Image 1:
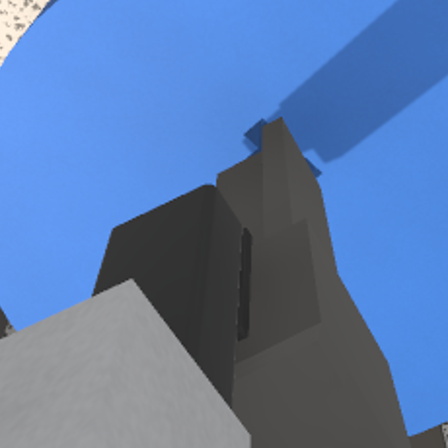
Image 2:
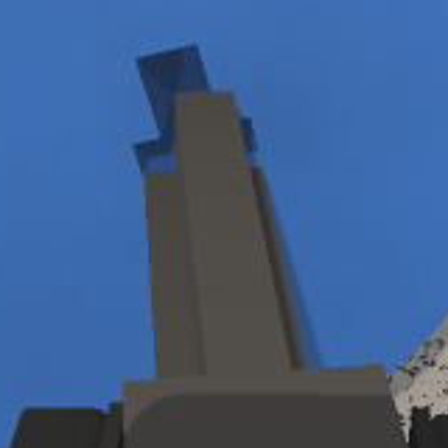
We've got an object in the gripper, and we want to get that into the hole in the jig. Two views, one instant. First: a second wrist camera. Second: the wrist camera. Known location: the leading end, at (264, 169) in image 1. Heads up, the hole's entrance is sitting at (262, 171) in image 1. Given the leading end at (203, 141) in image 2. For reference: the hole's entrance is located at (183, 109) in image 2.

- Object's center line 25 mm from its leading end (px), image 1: (265, 217)
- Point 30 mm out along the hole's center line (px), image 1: (254, 259)
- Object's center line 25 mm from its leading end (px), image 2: (218, 240)
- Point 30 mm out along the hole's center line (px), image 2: (159, 191)
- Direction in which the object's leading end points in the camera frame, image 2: [-0.18, -0.53, 0.83]
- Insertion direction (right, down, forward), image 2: [-0.03, -0.40, 0.91]
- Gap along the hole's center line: 6.0 mm
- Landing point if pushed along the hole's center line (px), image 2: (206, 126)
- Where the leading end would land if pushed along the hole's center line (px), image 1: (265, 154)
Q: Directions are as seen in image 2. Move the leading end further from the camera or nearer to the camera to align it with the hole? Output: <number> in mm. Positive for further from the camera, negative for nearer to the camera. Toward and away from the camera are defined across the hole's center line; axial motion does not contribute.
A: -1.7
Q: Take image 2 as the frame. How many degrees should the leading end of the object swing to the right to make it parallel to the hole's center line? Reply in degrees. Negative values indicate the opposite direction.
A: 11
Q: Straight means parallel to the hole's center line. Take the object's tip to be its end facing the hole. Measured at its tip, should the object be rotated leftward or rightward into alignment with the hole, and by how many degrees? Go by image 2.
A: Rightward, 11°
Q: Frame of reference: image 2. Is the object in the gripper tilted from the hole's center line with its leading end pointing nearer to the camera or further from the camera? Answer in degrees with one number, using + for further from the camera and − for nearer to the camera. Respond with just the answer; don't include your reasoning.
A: -6
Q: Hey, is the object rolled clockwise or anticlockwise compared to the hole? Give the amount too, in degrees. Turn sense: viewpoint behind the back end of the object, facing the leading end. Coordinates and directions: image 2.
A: 16° clockwise
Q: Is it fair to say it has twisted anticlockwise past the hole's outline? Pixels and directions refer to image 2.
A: No
